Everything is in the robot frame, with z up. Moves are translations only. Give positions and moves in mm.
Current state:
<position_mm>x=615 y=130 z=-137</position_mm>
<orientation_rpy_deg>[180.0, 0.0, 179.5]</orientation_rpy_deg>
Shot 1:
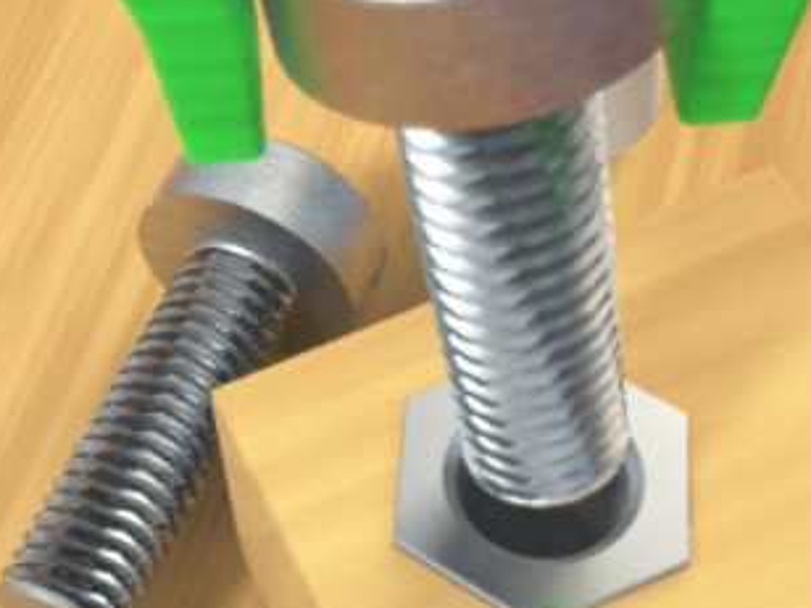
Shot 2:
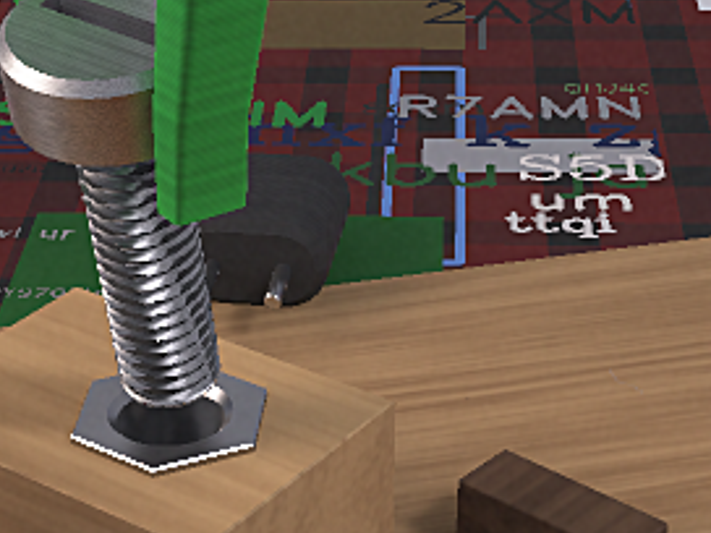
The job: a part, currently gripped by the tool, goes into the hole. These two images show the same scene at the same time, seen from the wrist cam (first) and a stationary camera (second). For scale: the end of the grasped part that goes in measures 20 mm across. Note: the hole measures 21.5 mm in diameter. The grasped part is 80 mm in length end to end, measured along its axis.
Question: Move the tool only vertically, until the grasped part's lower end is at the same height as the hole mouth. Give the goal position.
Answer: x=615 y=130 z=-145
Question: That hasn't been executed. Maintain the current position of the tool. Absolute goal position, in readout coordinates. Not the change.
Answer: x=615 y=130 z=-137
